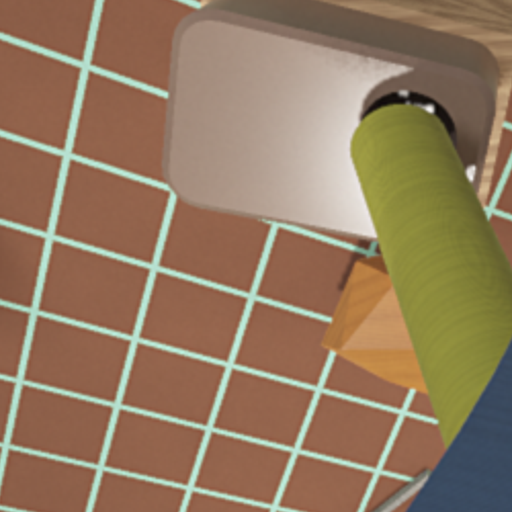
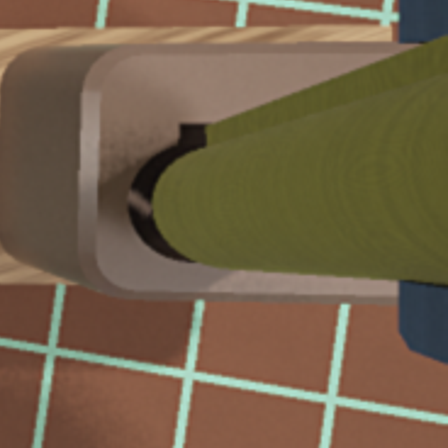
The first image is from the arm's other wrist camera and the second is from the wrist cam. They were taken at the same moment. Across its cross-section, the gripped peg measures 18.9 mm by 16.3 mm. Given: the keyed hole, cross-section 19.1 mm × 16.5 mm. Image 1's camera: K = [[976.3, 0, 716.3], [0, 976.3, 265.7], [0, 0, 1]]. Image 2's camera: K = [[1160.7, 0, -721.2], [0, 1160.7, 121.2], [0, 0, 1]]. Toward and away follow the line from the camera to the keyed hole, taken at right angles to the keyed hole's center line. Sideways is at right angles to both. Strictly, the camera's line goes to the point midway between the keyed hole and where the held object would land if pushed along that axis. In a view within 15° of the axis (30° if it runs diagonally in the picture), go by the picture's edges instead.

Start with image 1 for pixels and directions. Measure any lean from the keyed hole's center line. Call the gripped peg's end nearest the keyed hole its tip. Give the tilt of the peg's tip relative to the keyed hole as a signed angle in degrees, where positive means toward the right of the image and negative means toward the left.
-20°
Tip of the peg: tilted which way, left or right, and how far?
20° to the left
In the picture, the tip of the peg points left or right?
left
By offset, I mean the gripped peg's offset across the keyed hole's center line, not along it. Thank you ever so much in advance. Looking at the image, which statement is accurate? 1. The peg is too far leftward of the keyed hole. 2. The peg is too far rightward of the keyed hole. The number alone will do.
1
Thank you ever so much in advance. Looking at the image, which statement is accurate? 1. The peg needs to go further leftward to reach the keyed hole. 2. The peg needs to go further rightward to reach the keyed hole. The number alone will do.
2
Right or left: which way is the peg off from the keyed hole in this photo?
It's off to the left.
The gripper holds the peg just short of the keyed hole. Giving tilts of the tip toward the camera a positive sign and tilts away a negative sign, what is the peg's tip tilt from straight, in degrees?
+6°
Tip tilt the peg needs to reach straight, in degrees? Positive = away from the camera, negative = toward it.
+6°
